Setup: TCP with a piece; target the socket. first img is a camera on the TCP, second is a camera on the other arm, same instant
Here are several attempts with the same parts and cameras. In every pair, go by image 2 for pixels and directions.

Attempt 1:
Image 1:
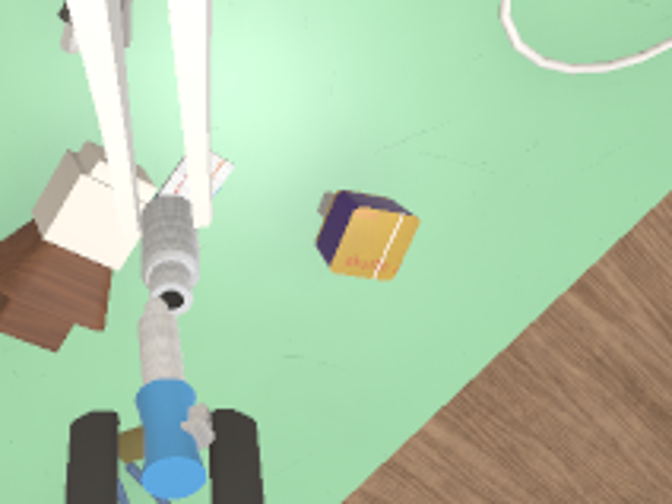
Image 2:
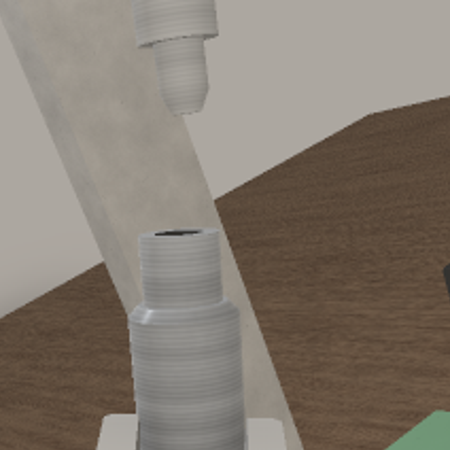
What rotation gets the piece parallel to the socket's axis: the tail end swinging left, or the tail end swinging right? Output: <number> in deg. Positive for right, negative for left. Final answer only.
4
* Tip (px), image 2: (186, 113)
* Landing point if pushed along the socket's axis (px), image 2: (194, 242)

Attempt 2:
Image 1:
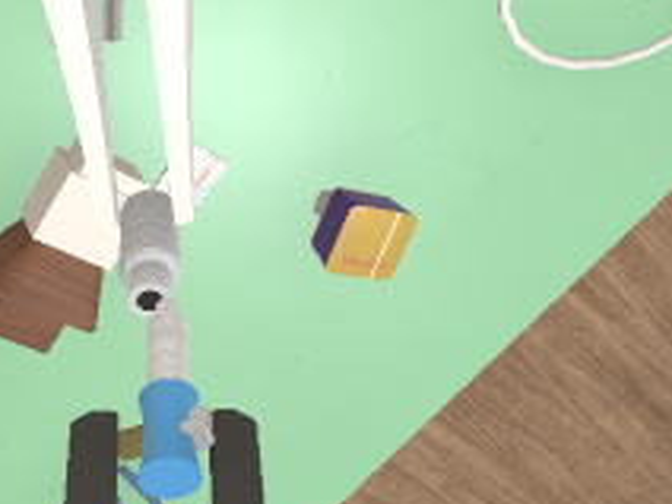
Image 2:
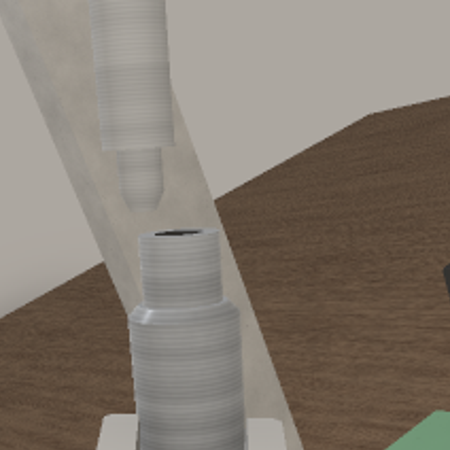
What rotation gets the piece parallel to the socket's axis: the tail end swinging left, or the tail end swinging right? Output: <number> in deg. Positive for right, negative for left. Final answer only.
0
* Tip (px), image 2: (143, 210)
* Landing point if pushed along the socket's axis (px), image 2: (145, 236)
